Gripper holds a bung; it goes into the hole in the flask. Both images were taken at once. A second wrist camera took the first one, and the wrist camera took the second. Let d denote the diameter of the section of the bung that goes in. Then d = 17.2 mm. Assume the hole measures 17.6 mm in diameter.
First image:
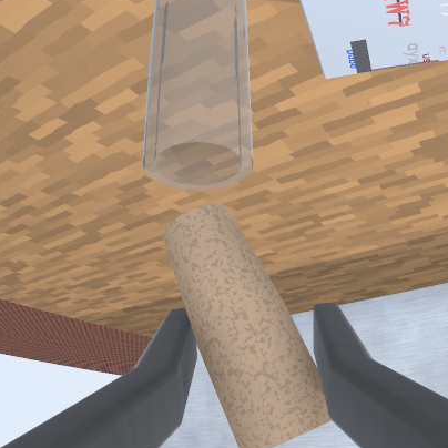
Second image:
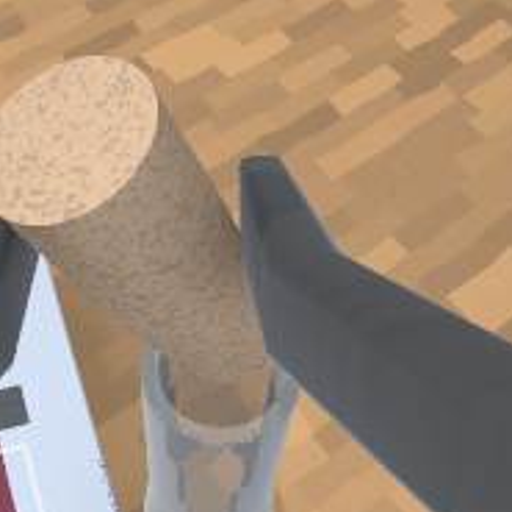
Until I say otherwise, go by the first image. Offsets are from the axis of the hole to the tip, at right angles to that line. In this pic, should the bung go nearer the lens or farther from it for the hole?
Farther
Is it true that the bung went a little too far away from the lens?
No
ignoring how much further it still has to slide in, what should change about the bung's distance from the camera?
make it farther
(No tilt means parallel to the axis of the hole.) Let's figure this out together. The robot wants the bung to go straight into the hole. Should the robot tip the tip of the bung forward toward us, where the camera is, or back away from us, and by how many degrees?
Forward toward us, 3 degrees.
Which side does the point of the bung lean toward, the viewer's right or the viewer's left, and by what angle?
The viewer's left, 22°
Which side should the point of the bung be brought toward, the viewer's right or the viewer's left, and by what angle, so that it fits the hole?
The viewer's right, 22°
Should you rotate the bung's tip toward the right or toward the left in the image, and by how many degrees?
Toward the right, 22°
